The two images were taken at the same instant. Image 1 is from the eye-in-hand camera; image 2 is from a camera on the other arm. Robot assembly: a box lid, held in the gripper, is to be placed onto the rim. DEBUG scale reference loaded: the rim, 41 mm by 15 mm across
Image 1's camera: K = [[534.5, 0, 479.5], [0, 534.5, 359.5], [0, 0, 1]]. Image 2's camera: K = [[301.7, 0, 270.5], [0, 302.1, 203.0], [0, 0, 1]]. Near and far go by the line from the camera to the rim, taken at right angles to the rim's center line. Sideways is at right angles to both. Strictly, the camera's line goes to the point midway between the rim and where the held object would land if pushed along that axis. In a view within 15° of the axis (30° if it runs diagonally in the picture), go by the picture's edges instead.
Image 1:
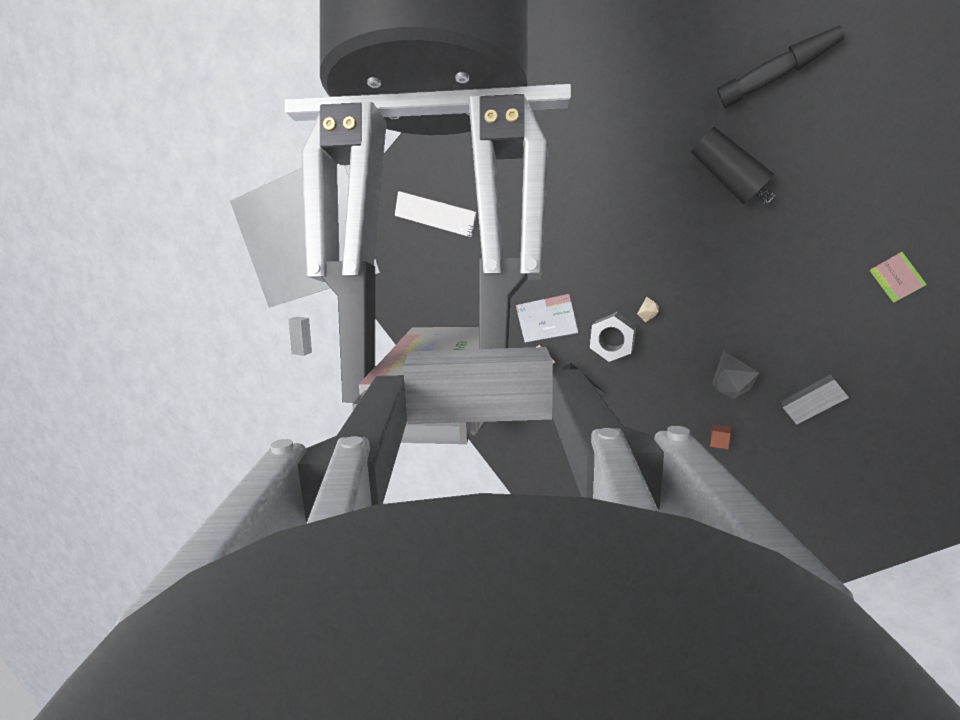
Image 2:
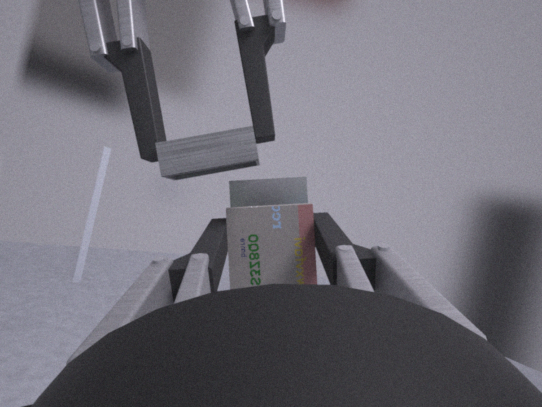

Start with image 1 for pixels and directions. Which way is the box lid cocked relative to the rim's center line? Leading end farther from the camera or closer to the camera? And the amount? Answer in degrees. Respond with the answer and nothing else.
Farther, 3.2 deg

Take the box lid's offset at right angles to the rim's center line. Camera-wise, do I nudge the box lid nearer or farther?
farther

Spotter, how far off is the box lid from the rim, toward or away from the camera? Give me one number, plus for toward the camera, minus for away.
+29.1 mm

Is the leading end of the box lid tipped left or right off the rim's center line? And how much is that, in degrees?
Left, 6.2 deg
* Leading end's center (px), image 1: [478, 376]
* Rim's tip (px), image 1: [409, 424]
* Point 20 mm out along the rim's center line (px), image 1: [395, 449]
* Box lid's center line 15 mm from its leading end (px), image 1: [478, 392]
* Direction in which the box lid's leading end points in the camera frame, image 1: [-0.01, -0.30, 0.95]
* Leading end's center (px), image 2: [213, 170]
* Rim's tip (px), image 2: [267, 180]
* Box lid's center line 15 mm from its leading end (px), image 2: [208, 140]
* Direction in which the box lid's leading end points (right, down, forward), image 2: [0.18, 0.98, -0.01]
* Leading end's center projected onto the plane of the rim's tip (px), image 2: [214, 179]
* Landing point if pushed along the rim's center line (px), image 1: [479, 372]

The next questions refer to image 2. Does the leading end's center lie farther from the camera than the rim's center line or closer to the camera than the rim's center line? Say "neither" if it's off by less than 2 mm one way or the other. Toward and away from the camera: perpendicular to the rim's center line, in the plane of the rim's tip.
Closer

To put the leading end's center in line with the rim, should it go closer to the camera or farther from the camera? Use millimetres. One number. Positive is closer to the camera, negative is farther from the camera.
-17.6

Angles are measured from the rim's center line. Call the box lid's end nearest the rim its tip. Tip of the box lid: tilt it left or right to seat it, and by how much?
Left by 7.0°
